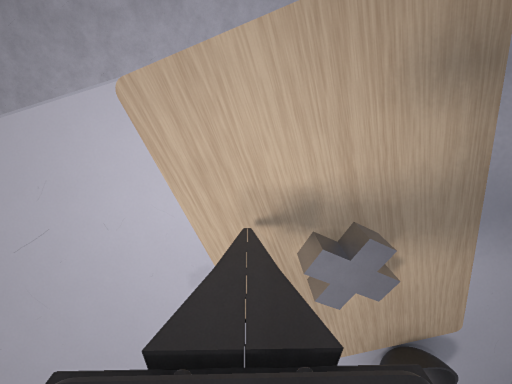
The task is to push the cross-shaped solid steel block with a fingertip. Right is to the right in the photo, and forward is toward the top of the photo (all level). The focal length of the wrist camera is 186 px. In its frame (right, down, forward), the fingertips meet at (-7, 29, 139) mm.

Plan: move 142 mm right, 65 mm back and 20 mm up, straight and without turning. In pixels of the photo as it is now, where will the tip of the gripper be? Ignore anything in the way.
(422, 308)

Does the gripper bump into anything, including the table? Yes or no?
Yes
